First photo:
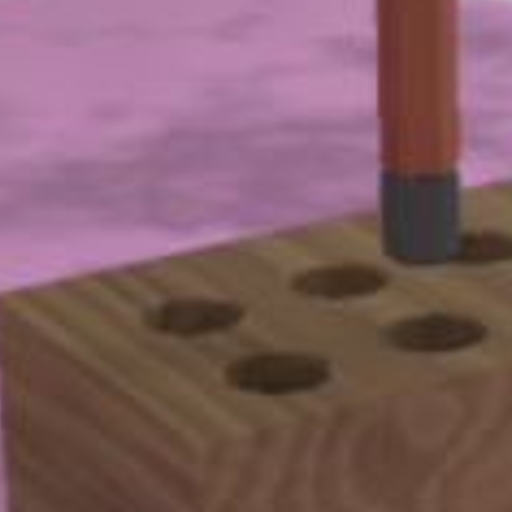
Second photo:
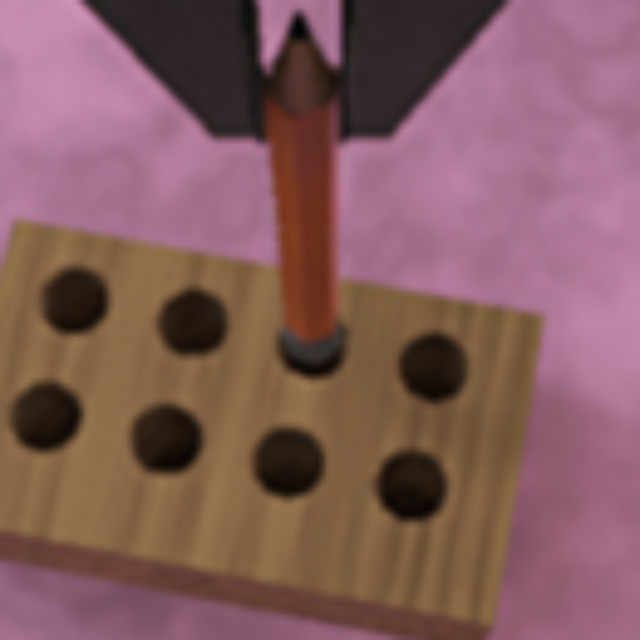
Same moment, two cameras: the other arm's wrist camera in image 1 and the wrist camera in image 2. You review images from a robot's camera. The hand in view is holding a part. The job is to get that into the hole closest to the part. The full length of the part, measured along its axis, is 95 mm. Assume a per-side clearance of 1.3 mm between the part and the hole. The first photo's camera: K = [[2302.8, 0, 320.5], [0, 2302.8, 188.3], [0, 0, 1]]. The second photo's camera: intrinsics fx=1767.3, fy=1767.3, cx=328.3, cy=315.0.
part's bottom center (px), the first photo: [421, 256]
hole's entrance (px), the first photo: [430, 331]
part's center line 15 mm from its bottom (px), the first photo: [418, 109]
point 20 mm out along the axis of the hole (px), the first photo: [428, 136]
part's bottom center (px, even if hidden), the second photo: [312, 337]
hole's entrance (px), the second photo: [313, 344]
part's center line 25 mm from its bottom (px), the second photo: [309, 278]
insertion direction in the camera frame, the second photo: [0.01, 0.31, 0.95]
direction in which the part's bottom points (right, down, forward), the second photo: [0.00, 0.31, 0.95]
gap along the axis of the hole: 7 mm
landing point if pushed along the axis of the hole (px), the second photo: [313, 353]
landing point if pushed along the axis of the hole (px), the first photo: [422, 327]
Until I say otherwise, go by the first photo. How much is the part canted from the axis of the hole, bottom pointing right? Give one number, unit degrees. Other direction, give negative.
0
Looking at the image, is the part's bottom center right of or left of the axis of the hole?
left
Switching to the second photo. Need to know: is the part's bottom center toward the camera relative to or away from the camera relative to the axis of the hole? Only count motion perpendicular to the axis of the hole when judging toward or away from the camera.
toward
